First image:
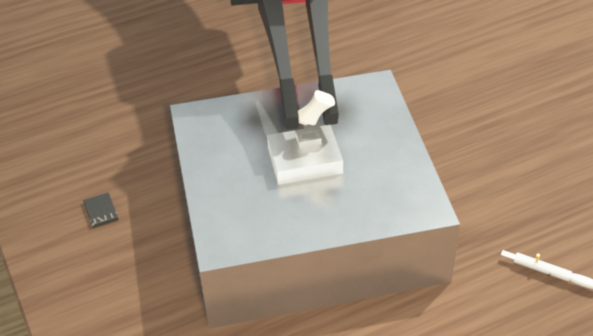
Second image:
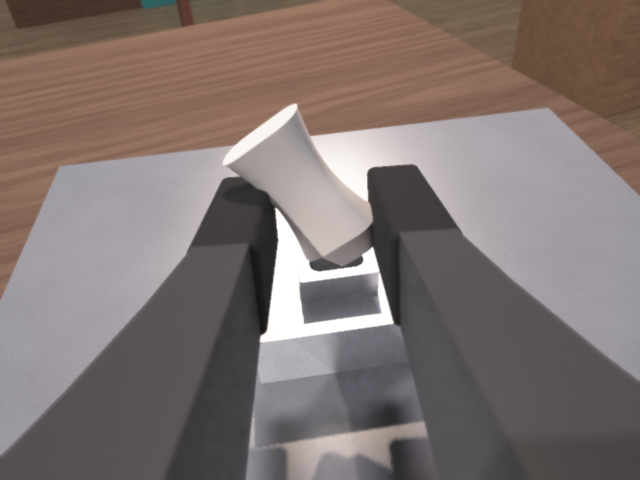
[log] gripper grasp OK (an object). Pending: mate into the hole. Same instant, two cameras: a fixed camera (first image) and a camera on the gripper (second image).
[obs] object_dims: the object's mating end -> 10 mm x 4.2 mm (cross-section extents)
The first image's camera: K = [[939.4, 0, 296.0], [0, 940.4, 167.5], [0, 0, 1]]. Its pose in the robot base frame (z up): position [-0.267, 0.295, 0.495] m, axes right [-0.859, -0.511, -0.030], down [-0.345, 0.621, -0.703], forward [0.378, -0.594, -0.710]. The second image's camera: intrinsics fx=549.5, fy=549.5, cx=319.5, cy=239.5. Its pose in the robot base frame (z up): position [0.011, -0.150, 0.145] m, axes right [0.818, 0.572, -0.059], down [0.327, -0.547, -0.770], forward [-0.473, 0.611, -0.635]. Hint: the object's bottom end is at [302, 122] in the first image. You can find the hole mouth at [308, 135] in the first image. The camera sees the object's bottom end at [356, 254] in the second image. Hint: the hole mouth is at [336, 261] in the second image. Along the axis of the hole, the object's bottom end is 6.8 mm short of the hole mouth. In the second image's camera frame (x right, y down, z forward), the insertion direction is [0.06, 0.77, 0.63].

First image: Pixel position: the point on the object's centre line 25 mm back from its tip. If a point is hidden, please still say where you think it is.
[323, 100]

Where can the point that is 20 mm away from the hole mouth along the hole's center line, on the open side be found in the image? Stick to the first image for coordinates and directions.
[308, 112]

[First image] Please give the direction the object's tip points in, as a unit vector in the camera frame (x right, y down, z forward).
[-0.52, 0.53, 0.67]

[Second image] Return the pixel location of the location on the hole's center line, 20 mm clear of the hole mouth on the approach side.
[331, 173]

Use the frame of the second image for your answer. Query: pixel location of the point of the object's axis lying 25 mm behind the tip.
[267, 144]

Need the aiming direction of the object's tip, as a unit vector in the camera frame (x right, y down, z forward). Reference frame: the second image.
[0.59, 0.70, 0.40]

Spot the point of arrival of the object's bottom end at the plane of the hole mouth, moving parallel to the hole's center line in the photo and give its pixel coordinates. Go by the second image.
[357, 281]

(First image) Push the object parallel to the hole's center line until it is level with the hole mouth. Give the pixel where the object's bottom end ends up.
[302, 129]

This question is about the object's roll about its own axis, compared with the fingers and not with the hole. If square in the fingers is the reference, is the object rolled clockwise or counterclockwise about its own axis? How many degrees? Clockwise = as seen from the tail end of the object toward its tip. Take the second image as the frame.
Clockwise, 3°

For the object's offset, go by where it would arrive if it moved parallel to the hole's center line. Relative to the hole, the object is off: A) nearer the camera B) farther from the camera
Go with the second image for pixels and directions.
A

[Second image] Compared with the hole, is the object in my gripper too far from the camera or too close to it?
It's too close to the camera.

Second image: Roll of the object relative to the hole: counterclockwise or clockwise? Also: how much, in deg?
Clockwise, 6°

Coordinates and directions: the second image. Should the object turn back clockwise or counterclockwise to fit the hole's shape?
counterclockwise

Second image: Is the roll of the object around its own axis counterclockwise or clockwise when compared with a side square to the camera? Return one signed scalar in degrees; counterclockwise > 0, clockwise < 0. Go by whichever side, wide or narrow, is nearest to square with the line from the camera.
-18

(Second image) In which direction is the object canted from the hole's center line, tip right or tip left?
Right

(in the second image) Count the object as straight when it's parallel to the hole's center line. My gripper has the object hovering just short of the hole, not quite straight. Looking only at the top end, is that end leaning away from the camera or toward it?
Away from the camera.

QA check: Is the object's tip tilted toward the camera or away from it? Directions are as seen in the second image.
The tip is tilted 9° toward the camera.
